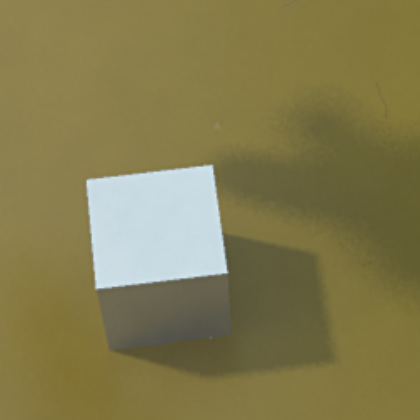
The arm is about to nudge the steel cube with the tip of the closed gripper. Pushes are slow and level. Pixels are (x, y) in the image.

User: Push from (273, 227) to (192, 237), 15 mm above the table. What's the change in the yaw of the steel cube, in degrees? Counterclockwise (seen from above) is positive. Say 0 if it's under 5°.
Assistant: 25
